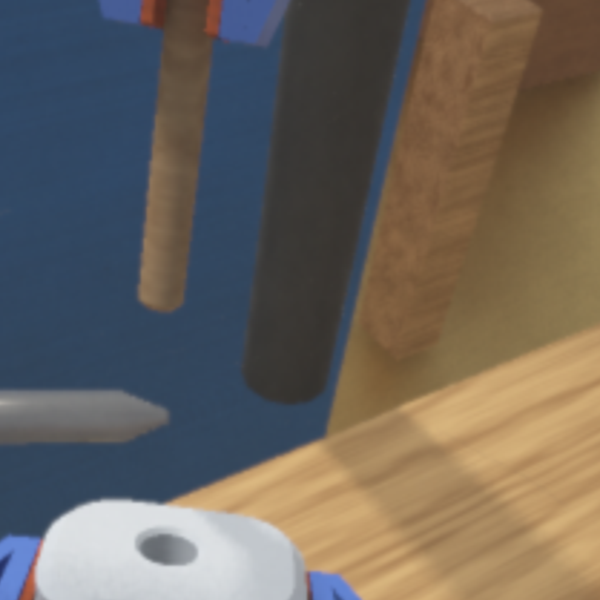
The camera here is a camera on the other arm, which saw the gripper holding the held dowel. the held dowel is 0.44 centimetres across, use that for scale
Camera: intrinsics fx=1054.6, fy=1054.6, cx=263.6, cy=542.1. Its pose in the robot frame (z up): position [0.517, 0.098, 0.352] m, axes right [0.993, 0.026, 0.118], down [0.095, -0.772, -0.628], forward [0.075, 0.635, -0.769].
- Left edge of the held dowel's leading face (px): (145, 304)

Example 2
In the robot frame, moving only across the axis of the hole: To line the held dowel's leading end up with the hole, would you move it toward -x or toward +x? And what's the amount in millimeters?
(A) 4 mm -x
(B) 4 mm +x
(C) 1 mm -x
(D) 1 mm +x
B
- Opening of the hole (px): (169, 545)

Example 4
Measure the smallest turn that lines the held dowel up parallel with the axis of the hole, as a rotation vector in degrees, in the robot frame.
[3, 0, 0]

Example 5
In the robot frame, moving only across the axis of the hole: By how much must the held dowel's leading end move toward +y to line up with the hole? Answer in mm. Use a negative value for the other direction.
-19
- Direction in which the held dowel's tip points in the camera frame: [-0.15, 0.86, 0.50]

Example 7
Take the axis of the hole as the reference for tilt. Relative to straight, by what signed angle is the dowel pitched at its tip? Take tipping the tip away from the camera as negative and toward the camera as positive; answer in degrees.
+3°

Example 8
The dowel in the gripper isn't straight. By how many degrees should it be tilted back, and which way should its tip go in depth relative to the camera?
3°, tip away from the camera
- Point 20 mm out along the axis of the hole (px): (193, 341)

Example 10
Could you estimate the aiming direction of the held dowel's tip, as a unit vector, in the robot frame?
[-0.03, -0.35, -0.94]

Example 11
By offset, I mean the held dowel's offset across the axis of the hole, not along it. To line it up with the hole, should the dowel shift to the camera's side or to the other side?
the camera's side

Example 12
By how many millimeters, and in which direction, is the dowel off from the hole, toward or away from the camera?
20 mm away from the camera
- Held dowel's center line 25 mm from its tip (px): (189, 28)
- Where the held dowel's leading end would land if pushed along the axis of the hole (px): (147, 440)
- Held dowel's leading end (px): (160, 306)

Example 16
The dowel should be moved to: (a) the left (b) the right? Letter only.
b
